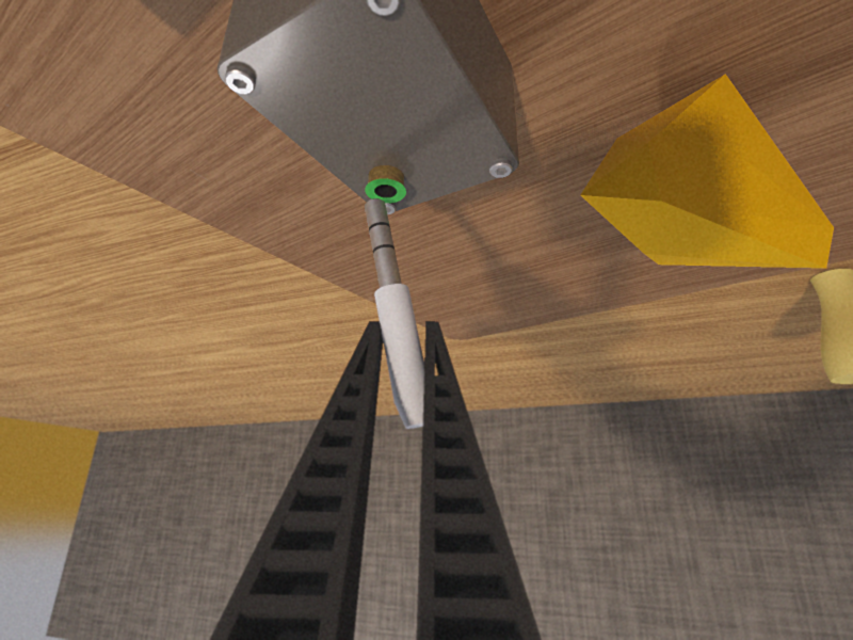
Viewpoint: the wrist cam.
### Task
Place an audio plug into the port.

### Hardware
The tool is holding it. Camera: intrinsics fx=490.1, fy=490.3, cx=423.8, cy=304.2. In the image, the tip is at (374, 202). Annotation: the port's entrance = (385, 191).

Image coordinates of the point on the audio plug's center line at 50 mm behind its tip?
(405, 359)

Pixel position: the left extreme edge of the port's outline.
(374, 190)

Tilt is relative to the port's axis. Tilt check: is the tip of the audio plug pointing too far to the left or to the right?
left

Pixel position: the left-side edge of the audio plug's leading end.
(367, 203)

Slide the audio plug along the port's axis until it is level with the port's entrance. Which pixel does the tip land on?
(375, 189)

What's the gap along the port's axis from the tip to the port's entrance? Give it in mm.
5 mm

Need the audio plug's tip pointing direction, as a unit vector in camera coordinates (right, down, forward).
[-0.20, -0.91, 0.36]

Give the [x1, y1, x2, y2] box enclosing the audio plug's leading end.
[367, 198, 381, 206]
